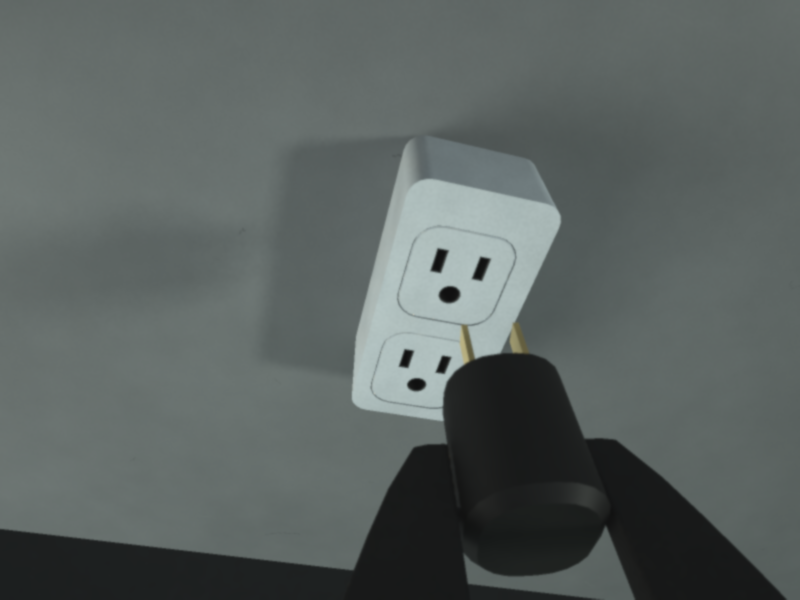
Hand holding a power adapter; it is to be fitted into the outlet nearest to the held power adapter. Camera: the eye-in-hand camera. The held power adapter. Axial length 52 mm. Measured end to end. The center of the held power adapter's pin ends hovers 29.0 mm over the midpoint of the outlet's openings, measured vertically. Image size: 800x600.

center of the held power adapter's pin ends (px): (486, 347)
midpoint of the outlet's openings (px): (455, 279)
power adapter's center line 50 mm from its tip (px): (534, 531)
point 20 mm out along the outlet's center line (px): (462, 322)
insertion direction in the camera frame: [-0.02, -0.60, 0.80]
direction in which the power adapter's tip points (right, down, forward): [-0.06, -0.61, 0.79]
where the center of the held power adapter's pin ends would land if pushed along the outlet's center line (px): (472, 281)
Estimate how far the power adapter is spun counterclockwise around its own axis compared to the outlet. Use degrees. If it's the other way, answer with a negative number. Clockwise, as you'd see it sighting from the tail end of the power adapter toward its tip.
14
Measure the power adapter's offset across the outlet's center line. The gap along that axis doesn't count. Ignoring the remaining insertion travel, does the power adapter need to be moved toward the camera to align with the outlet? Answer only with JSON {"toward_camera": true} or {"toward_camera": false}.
{"toward_camera": true}
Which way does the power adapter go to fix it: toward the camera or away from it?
Toward the camera, 2 mm.
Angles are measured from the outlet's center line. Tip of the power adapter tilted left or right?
Left
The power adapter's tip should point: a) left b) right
b
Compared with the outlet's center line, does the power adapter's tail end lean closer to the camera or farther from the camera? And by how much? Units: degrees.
farther, 1°
